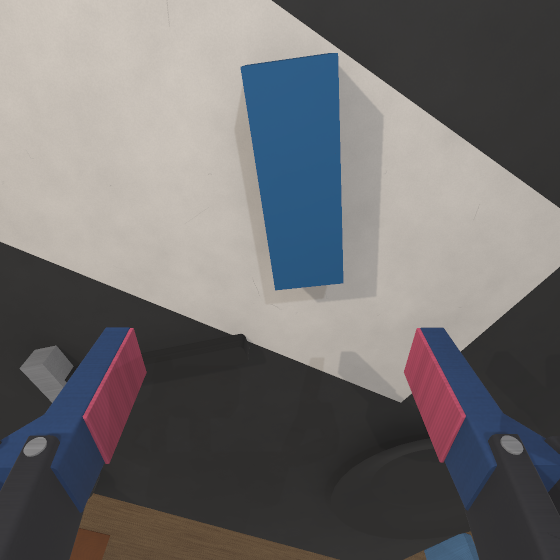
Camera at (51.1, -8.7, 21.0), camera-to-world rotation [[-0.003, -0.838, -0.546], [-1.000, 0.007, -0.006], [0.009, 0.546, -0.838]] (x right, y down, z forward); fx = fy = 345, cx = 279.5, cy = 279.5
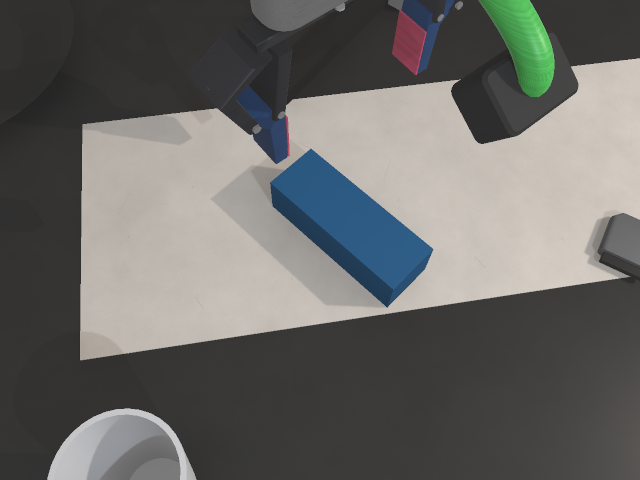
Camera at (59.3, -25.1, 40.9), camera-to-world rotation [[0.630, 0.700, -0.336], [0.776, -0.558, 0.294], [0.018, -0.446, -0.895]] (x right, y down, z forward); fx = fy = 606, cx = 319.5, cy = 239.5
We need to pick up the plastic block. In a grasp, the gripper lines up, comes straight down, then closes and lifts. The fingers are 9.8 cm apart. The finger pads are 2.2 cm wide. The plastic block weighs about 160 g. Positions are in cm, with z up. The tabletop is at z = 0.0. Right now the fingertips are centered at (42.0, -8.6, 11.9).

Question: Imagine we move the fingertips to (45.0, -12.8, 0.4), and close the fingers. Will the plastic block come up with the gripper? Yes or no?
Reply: No

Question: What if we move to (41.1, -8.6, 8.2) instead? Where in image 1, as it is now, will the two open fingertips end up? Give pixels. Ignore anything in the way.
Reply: (170, 308) and (380, 308)

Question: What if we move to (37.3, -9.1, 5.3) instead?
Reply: (202, 329) and (366, 329)

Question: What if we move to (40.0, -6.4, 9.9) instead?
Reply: (115, 351) and (336, 351)

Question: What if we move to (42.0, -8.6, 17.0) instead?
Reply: (69, 506) and (478, 503)

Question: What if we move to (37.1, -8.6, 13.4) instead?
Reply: (154, 467) and (397, 466)

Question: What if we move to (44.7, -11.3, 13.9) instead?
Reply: (192, 331) and (550, 331)

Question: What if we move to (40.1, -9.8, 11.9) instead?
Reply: (180, 388) and (429, 387)

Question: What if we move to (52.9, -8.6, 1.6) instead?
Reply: (162, 2) and (384, 5)
